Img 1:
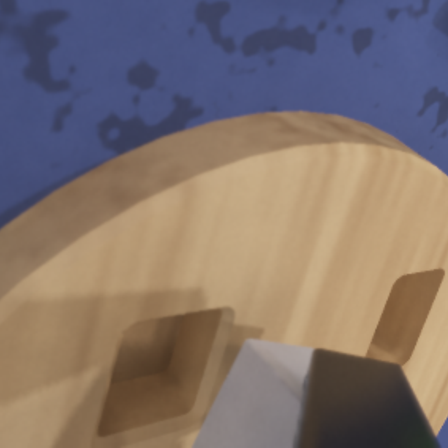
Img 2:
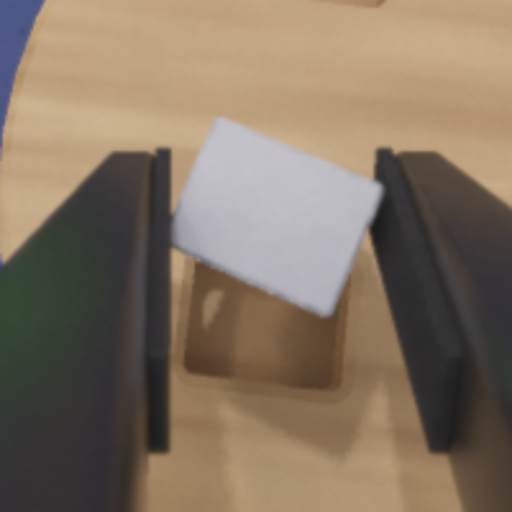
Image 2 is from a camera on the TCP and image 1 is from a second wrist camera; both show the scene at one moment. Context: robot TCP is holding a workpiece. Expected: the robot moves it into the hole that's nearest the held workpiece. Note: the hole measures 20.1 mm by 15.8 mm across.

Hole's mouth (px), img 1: (165, 378)
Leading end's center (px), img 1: (252, 399)
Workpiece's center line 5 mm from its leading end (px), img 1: (271, 422)
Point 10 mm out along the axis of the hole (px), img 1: (196, 432)
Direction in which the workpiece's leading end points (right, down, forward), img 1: [-0.55, -0.28, 0.79]
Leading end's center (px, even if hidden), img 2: (278, 232)
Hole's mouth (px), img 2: (268, 320)
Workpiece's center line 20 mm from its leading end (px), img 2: (273, 217)
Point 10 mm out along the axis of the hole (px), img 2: (275, 319)
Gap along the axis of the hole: 7.6 mm
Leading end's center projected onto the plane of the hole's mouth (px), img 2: (273, 237)
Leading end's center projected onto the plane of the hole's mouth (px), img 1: (227, 361)
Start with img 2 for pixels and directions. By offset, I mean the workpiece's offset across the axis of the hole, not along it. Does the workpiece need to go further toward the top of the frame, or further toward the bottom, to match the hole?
Further toward the bottom
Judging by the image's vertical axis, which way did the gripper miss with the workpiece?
Up
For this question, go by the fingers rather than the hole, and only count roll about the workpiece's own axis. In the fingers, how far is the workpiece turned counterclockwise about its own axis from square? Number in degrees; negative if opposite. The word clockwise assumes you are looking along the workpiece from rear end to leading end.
-24
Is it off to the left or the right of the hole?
right
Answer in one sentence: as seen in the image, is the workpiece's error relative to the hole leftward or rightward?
Its error is rightward.
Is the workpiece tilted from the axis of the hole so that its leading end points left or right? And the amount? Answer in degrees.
Right, 7°
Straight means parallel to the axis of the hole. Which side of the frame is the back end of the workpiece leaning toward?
Left
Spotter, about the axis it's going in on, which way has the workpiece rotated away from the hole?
Clockwise
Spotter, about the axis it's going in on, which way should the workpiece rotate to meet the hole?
Counterclockwise
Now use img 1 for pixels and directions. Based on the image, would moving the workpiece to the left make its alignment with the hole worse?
No
